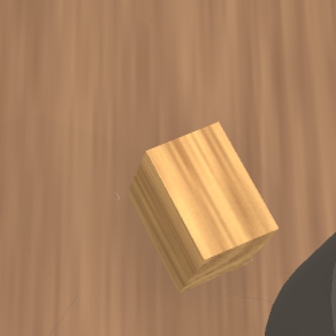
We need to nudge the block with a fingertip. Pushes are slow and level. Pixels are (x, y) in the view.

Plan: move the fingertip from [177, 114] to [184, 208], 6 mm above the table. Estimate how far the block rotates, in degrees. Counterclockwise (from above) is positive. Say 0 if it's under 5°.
0
